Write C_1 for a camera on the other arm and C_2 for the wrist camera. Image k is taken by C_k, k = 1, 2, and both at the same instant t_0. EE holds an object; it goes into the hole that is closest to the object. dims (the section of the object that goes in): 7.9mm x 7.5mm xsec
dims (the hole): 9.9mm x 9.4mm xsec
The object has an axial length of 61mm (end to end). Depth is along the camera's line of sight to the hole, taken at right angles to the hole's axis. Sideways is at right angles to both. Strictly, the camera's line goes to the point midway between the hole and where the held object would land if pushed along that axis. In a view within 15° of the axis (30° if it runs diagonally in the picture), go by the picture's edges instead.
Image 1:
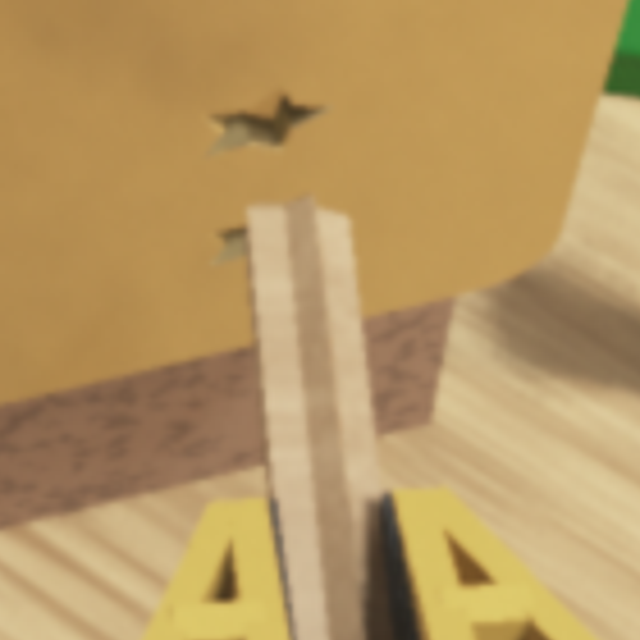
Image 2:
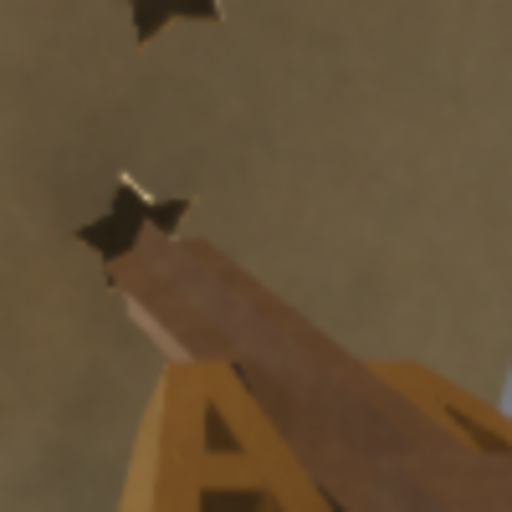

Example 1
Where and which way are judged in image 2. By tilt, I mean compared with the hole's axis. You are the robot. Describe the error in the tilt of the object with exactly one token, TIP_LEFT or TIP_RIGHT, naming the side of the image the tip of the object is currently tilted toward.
TIP_LEFT
